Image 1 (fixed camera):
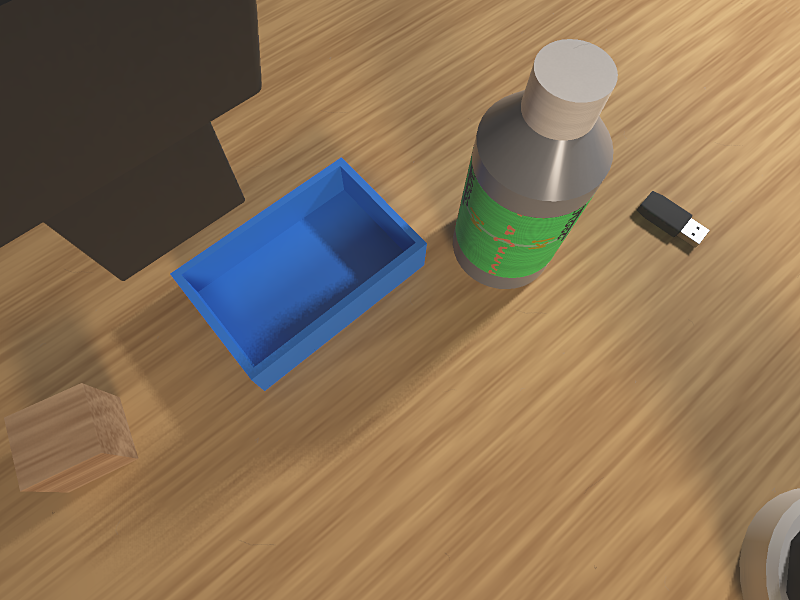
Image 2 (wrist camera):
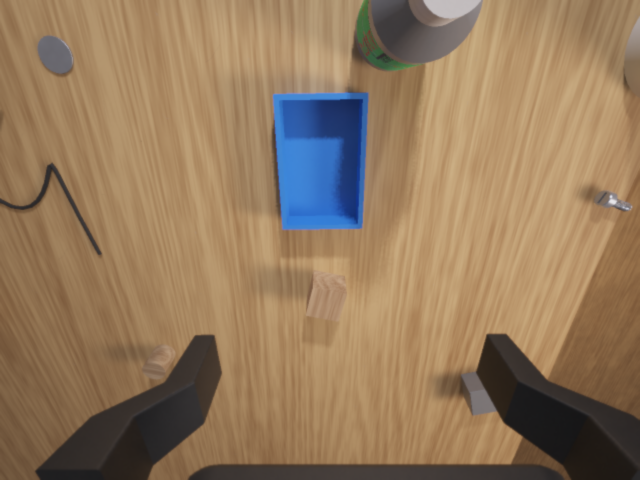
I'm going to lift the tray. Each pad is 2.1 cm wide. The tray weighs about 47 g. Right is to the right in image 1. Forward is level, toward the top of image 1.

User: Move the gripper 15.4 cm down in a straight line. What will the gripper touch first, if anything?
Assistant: Nothing
